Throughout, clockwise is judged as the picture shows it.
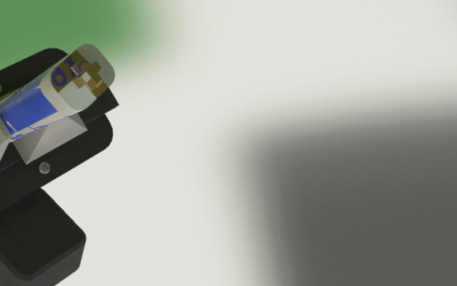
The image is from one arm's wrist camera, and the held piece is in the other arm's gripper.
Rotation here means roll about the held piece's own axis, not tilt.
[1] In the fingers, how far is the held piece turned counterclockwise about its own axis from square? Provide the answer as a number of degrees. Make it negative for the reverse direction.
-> 13.5
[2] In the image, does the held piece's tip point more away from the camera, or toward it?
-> Toward
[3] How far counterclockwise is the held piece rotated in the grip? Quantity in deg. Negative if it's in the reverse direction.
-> 13.5
